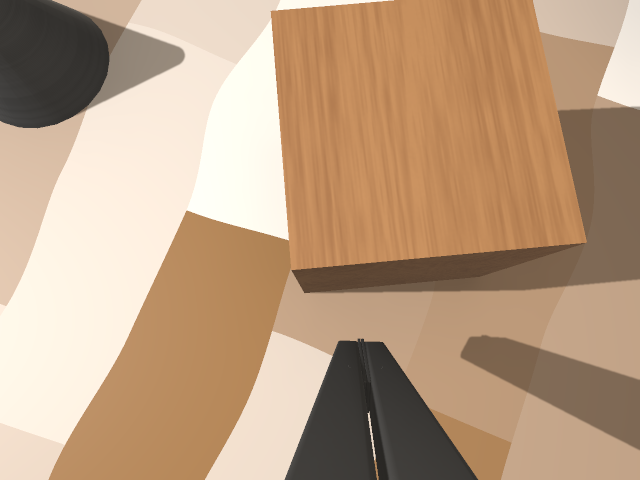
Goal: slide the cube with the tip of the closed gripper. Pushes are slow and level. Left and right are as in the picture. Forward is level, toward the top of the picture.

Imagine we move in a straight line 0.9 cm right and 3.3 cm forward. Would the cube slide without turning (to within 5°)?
Yes.

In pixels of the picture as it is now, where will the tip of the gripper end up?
[390, 232]
